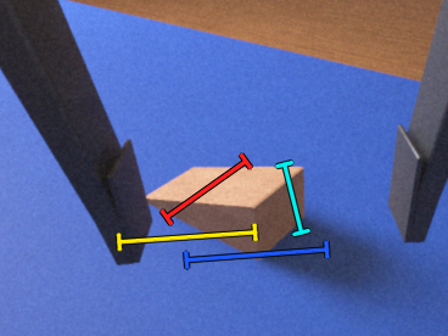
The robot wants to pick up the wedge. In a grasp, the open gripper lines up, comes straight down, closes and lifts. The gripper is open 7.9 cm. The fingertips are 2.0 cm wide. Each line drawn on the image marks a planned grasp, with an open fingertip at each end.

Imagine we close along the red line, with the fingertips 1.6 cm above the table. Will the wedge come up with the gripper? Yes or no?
Yes
